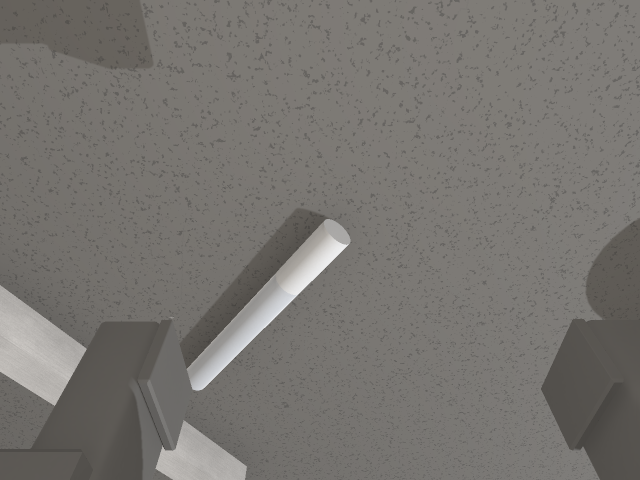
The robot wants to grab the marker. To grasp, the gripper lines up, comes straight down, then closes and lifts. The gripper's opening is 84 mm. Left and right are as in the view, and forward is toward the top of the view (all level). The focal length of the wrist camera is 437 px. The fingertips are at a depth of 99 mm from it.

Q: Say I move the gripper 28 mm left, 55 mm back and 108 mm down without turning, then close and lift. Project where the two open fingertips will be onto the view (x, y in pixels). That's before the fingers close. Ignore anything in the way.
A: (203, 257) and (371, 256)

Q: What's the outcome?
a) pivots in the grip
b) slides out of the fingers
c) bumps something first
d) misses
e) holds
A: e

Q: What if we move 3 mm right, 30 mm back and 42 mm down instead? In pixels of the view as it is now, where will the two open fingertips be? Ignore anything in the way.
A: (237, 316) and (482, 315)

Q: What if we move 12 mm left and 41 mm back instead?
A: (168, 452) and (467, 452)

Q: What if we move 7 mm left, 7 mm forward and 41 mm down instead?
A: (192, 229) and (477, 228)

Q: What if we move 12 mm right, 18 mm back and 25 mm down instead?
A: (255, 327) and (538, 326)

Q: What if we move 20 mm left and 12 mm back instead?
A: (108, 388) and (454, 387)

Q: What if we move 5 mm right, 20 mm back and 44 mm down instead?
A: (243, 291) and (495, 290)
